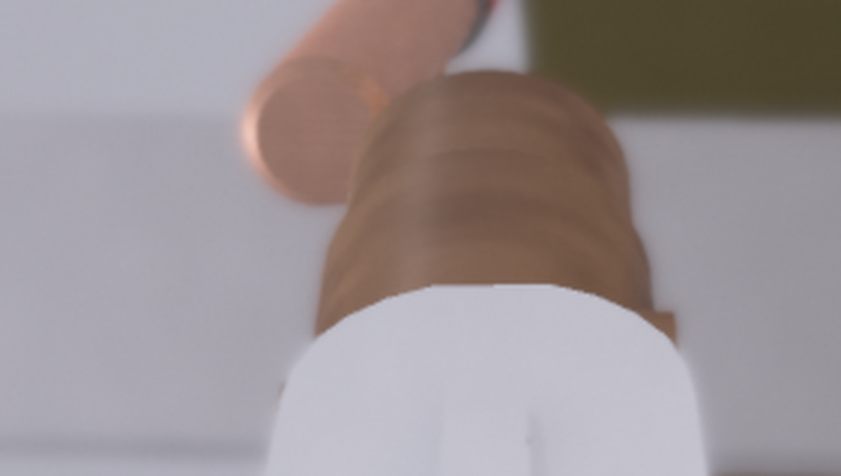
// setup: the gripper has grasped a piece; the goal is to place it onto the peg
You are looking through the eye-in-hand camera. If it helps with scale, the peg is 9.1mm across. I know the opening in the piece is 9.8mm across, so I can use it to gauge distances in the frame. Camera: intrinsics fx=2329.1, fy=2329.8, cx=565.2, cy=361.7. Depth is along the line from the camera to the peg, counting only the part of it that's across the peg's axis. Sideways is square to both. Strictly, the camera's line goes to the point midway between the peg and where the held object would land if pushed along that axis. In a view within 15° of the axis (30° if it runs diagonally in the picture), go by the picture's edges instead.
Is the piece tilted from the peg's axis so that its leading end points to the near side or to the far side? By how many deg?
near side, 13.4°
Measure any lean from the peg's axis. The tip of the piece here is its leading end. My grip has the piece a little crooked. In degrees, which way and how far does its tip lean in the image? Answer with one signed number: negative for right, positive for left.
12.3°
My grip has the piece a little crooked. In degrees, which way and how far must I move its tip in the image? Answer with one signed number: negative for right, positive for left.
-12.3°
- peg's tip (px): (316, 136)
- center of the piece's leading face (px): (491, 188)
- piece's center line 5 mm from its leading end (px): (489, 239)
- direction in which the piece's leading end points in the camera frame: [-0.01, -0.59, 0.81]
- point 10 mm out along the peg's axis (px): (285, 179)
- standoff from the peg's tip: 9.5 mm
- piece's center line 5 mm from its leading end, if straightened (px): (481, 213)
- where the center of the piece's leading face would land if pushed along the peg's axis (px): (507, 148)
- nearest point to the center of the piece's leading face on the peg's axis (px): (287, 176)
